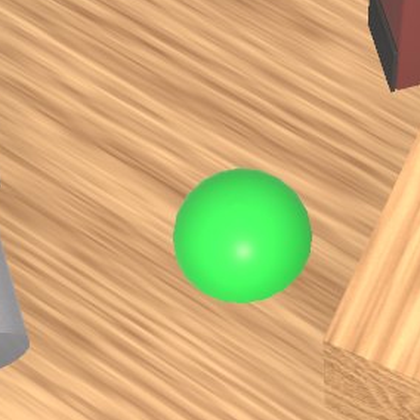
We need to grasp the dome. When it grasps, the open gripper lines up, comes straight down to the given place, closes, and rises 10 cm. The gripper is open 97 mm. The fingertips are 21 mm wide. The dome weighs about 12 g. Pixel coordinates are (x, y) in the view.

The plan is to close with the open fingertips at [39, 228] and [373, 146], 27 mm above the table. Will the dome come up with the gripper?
No.
